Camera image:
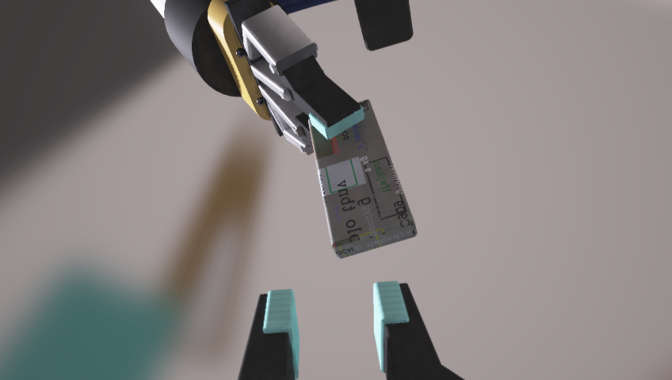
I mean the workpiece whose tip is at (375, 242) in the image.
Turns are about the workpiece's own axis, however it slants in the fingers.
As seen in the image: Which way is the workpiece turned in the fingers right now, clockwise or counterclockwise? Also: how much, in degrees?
counterclockwise, 5°
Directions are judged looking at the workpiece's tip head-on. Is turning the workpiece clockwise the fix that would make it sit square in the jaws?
yes
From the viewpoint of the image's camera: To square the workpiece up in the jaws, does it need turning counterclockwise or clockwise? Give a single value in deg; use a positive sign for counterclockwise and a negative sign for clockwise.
-5
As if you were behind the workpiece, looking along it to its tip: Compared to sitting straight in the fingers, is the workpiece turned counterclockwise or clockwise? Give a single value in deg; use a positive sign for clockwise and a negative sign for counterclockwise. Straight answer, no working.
5
